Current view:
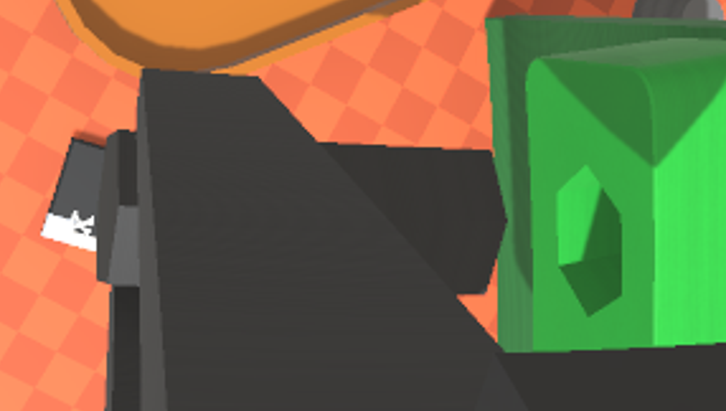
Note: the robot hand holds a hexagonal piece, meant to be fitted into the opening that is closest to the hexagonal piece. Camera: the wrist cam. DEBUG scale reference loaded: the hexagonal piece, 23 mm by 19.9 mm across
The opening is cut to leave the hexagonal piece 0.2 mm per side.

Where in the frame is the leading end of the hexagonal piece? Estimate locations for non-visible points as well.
[471, 223]
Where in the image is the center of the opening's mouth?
[588, 242]
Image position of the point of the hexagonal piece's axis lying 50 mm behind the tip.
[124, 208]
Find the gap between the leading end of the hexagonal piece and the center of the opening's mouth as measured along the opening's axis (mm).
19.2 mm
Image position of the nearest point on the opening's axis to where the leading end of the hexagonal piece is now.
[472, 263]
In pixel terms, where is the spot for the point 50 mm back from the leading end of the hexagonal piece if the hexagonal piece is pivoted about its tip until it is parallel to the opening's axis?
[123, 270]
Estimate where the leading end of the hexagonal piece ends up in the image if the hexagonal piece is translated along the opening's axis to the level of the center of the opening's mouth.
[588, 202]
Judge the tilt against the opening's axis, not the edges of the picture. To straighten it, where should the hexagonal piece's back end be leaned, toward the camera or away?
It should be leaned away from the camera.
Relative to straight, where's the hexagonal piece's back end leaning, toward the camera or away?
It's leaning toward the camera.
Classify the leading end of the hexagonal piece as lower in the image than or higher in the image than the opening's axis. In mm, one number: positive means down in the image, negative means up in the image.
-5.7
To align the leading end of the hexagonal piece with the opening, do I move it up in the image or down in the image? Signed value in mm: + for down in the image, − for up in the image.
5.7
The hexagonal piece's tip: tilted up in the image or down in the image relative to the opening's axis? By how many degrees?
Down, 9°
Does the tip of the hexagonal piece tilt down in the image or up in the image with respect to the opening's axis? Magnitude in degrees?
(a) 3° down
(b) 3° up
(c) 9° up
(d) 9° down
d
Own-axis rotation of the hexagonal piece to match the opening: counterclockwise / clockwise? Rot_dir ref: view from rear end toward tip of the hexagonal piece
Counterclockwise
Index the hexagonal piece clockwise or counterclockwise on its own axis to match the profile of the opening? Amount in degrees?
Counterclockwise, 18°
